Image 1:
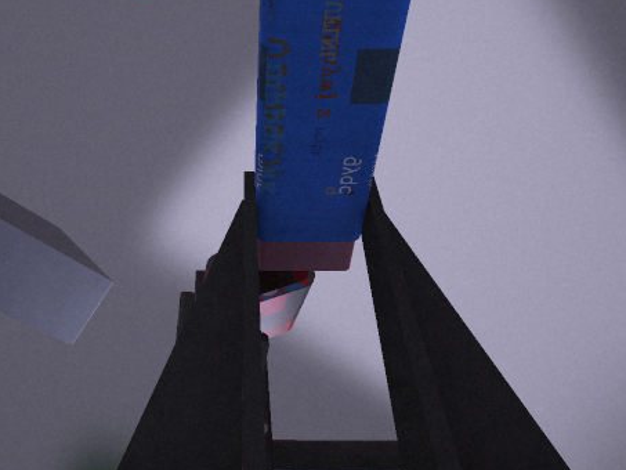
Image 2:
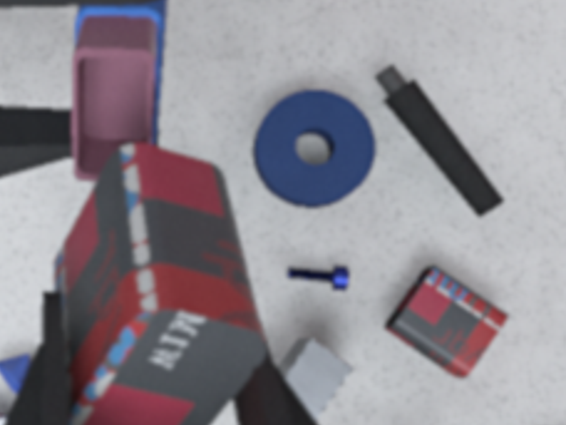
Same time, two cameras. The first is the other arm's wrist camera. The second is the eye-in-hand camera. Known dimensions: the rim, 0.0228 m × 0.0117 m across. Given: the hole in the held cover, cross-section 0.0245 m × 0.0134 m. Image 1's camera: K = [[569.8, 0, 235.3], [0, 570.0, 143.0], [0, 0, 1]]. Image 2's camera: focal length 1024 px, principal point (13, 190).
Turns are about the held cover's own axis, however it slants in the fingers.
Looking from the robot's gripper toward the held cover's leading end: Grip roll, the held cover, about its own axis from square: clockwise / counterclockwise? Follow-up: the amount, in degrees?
Clockwise, 20 degrees

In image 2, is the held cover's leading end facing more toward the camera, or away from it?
Away
